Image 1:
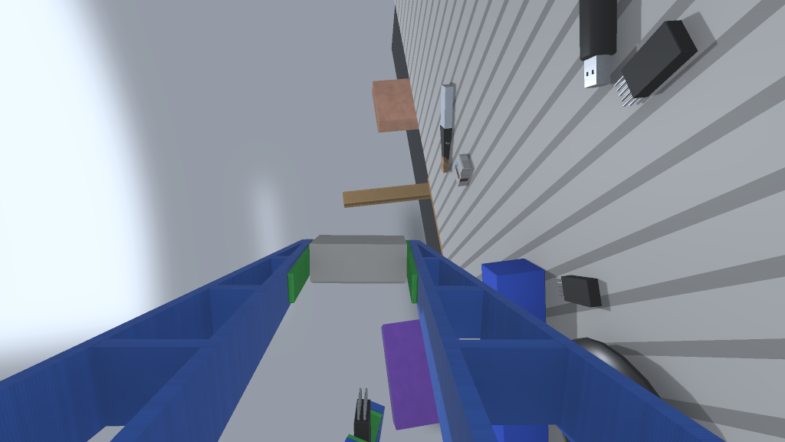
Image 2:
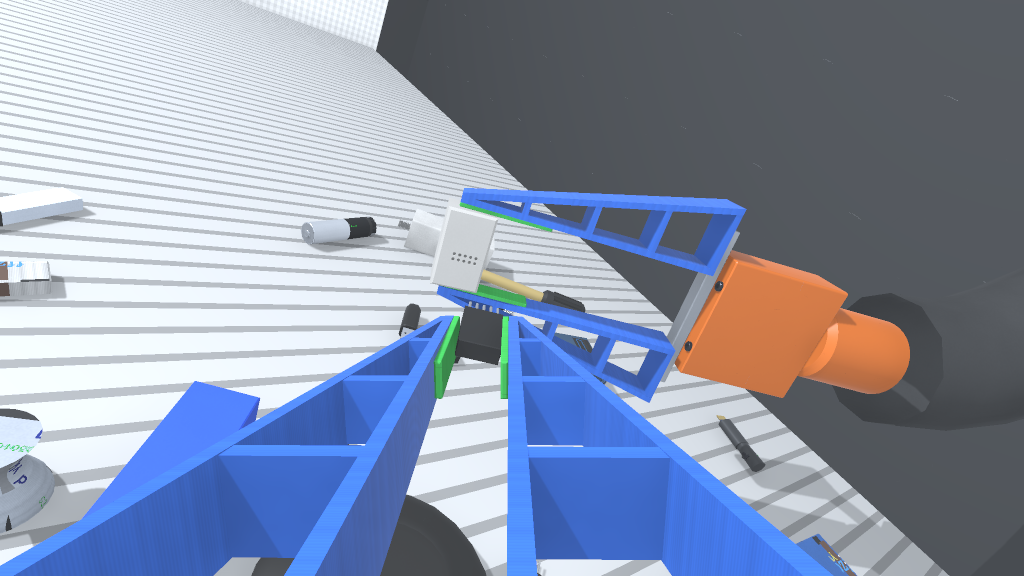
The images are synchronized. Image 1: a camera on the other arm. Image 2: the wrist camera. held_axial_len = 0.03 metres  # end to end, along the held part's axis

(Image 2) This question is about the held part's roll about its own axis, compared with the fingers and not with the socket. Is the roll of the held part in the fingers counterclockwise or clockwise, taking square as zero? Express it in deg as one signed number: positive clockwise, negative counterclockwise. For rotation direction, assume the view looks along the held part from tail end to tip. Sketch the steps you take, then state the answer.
Across its tip, its midline runs from [468, 305] to [498, 312]
Square in the fingers, that would run from [468, 308] to [498, 309]
So it's rolled about 15° clockwise
Final answer: 15

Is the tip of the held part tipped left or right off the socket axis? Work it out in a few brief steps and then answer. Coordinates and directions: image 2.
Tip at [483, 309]
30 mm back along its center line: [478, 352]
If it were straight, that would be at [489, 354]
The difference has a component of 11.4 px left
At about 3.3 px/mm, that's 11.4 / 3.3 = 3.5 mm
Its tail end leans asin(3.5 / 30) = 7° that way, so its tip points right
Final answer: Right
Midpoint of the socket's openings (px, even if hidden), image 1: [366, 277]
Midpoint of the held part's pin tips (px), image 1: [362, 396]
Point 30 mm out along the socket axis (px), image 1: [366, 345]
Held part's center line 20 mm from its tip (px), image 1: [362, 436]
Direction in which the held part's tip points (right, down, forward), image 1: [0.01, -0.97, -0.23]
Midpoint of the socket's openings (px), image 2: [464, 258]
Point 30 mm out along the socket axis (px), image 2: [466, 286]
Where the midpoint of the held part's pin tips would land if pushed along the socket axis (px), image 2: [476, 258]
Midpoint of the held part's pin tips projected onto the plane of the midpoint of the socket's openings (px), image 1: [362, 280]

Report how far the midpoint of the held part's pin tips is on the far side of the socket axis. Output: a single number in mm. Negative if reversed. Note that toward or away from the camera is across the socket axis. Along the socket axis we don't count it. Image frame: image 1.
-4.9

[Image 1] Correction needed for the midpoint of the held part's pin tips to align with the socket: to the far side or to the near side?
Far side
